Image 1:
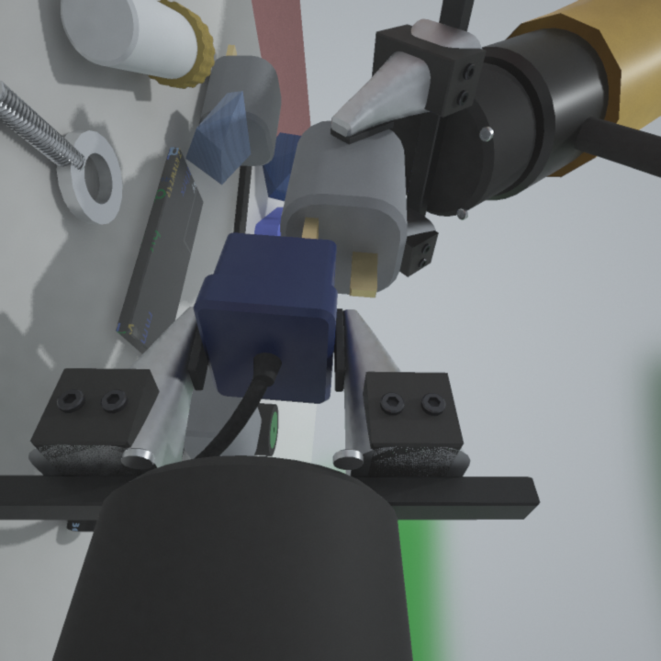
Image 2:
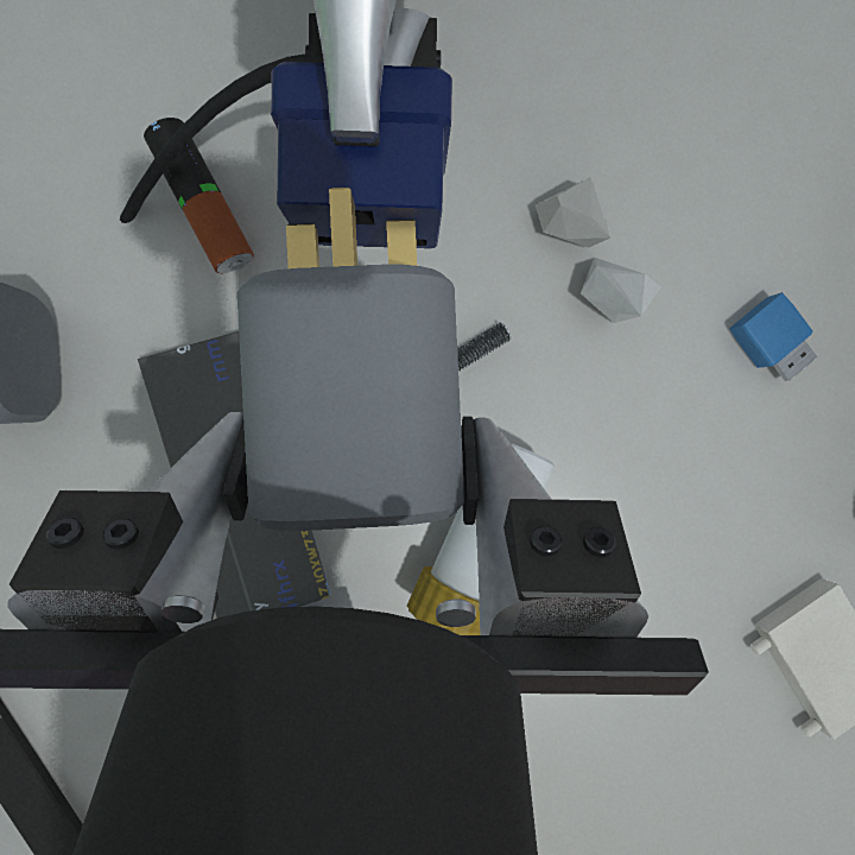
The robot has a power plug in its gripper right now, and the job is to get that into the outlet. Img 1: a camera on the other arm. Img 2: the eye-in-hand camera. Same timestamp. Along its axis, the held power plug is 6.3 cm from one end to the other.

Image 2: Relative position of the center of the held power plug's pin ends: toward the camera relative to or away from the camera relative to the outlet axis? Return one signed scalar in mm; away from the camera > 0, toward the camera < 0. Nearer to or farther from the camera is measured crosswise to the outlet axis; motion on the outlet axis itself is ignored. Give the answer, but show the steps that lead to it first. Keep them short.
Image 2: tip at (346, 208), outlet at (364, 228)
Image 1: tip at (338, 291), outlet at (284, 284)
Let g be the gap along the axis, d the offset away from image 2's camera, and s the offset to the right in image 2
s ≈ -4.1 mm
In image 2 it looks -3.7 mm out along the axis: 0.95 g + 0.3 d = -3.7
In image 1 it looks 16.3 mm across the axis (right is positive): -0.96 d - 0.29 s = 16.3
Solving: g = 1.1 mm, d = -15.7 mm
So: -15.7

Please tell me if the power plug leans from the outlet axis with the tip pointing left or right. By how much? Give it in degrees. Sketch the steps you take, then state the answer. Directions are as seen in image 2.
Tip at (346, 208)
50 mm back along its center line: (358, 449)
If it were straight, that would be at (341, 450)
The difference has a component of 17.0 px right
At about 4.84 px/mm, that's 17.0 / 4.84 = 3.5 mm
Its tail end leans asin(3.5 / 50) = 4° that way, so its tip points left
So: Left, 4°

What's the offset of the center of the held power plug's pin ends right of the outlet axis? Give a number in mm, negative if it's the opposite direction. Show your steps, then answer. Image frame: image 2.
Tip at (346, 208), outlet at (364, 228)
Gap along the axis ≈ 1.1 mm
Pushed straight in, it lands at (346, 203)
Its miss has a component of 18.6 px left
Scale that way ≈ 4.58 px/mm
Offset = 18.6 / 4.58 = 4.1 mm
So: -4.1
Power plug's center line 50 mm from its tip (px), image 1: (347, 192)
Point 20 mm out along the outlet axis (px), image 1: (292, 242)
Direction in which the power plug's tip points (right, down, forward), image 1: [-0.08, 0.79, -0.61]
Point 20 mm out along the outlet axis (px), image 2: (363, 314)
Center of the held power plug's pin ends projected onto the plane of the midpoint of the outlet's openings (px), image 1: (337, 294)

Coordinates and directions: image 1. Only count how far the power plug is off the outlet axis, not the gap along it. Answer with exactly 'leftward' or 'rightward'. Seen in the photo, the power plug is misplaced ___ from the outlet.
rightward
